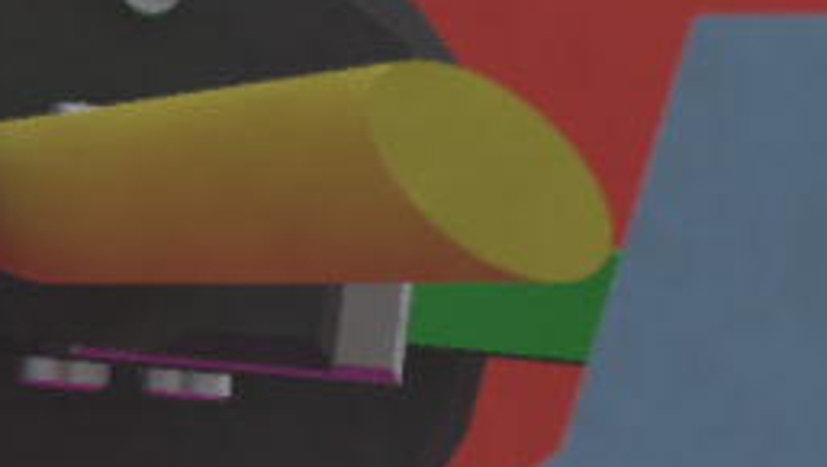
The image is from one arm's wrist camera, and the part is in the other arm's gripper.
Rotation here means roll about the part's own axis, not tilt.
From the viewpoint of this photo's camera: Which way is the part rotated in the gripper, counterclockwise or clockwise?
clockwise
